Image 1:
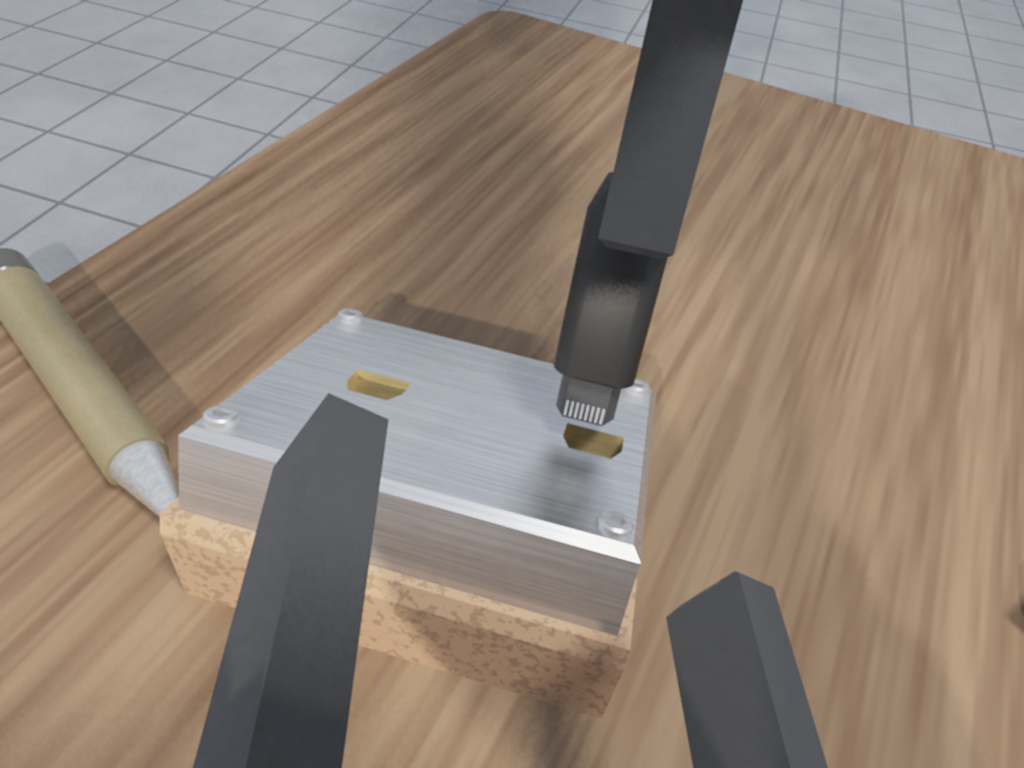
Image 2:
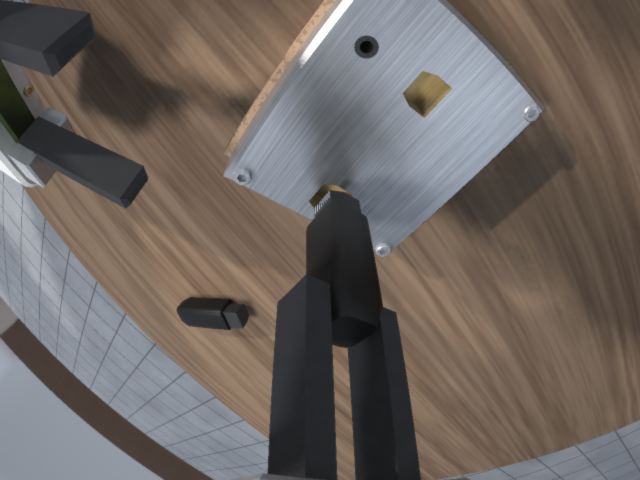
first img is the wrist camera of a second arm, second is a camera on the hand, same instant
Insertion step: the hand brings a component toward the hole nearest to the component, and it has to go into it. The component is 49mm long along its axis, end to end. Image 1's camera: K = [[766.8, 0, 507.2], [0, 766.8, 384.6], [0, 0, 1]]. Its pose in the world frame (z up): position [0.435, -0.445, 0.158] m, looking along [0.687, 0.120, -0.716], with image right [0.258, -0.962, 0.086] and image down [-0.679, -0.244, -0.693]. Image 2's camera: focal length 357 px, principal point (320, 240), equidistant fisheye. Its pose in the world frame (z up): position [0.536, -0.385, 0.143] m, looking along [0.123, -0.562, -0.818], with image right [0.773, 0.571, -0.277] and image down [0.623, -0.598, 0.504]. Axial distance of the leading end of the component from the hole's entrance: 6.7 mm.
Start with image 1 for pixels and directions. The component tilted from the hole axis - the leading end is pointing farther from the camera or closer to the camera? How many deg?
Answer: 0.6 degrees closer
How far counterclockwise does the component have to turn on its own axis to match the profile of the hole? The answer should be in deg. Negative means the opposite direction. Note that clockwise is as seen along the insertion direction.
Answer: 0.0
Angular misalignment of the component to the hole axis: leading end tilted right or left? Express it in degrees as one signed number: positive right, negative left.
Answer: 0.2
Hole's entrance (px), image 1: (592, 441)
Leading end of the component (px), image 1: (584, 411)
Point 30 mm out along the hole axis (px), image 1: (625, 313)
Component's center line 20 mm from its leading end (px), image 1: (605, 324)
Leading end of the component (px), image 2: (335, 205)
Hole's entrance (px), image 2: (328, 199)
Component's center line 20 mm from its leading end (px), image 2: (338, 247)
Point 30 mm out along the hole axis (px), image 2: (332, 262)
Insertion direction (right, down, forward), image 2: [-0.01, -0.69, 0.72]
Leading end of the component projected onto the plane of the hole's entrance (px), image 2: (334, 193)
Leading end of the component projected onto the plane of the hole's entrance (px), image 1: (578, 437)
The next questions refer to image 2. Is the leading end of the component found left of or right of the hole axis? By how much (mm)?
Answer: 2.0 mm right
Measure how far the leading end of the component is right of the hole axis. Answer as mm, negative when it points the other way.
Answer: 2.0
